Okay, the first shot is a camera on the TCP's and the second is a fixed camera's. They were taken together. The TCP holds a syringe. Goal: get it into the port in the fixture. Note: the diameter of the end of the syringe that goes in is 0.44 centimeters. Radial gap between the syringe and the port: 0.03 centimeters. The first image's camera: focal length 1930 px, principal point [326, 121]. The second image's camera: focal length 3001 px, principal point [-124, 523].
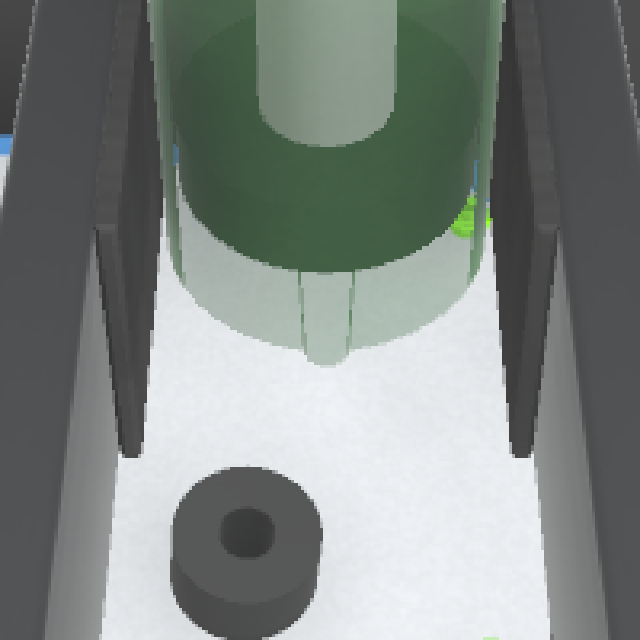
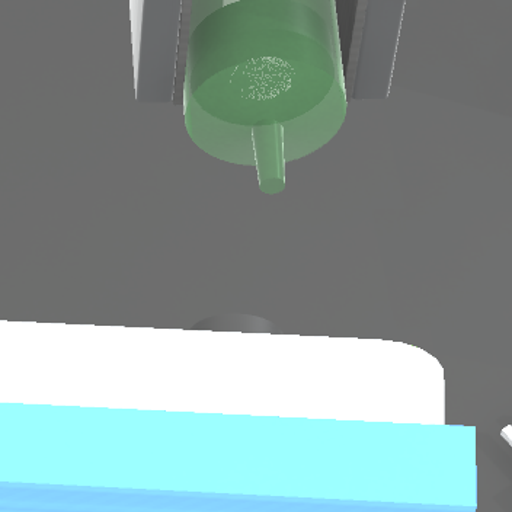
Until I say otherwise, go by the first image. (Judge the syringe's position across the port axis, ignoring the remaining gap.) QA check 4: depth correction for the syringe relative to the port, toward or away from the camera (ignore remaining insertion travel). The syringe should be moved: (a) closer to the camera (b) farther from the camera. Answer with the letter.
a

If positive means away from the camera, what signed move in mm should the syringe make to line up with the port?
-2 mm

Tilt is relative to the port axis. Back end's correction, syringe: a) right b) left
a

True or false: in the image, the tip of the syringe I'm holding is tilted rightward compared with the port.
True

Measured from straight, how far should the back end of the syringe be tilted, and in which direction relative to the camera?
6°, toward the camera

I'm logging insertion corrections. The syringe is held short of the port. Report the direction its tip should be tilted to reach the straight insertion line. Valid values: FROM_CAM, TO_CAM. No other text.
FROM_CAM

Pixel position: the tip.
[326, 348]

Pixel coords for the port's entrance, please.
[247, 533]

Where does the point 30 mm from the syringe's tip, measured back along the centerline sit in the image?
[326, 52]

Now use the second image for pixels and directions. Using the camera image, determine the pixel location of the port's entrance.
[235, 338]

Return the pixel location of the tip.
[272, 185]

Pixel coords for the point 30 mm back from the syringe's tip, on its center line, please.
[257, 24]

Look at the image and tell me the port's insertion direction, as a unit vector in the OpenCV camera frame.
[-0.07, 0.89, -0.45]

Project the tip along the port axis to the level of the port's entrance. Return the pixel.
[269, 347]

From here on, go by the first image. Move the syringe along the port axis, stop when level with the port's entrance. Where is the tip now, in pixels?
[303, 515]
